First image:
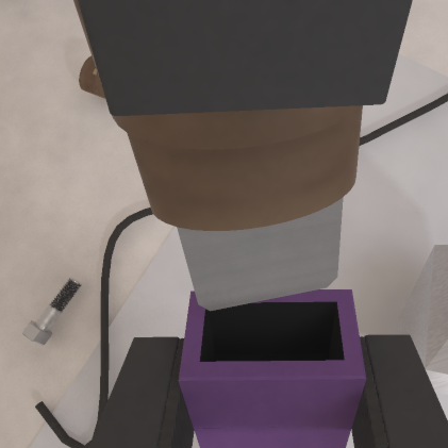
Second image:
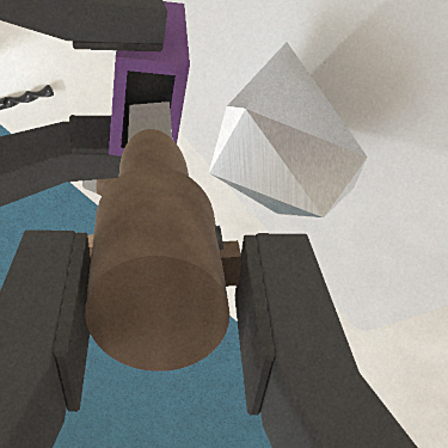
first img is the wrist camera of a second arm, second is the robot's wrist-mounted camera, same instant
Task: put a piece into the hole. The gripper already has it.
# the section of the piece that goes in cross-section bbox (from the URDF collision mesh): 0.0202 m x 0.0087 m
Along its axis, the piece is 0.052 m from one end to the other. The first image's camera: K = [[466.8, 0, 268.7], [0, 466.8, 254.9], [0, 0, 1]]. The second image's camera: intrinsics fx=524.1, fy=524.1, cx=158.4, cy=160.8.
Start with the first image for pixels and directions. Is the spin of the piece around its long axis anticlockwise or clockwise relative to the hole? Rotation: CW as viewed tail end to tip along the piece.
Anticlockwise
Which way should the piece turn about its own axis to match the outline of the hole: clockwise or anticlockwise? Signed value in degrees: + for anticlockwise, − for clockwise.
-11
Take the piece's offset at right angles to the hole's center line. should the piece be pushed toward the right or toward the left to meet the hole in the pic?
toward the right
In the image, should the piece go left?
No
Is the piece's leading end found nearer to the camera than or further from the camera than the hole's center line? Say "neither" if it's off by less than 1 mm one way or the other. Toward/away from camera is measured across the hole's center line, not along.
Further
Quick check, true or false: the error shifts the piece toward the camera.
False
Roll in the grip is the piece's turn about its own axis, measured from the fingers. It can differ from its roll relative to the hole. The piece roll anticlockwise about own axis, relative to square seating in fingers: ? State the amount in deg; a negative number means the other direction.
5
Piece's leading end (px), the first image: (264, 280)
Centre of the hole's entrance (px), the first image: (271, 330)
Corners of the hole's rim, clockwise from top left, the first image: (205, 303), (337, 301), (344, 360), (199, 361)
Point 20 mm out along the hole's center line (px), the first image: (270, 247)
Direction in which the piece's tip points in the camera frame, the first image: [0.06, 0.69, 0.72]
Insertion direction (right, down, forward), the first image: [0.01, 0.68, 0.74]
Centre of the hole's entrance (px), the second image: (146, 113)
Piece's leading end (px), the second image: (153, 136)
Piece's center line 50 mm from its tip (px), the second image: (157, 309)
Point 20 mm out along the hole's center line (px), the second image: (144, 162)
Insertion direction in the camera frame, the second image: [0.00, -0.62, 0.79]
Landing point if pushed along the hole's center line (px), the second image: (154, 110)
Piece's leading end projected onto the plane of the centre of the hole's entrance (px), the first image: (265, 321)
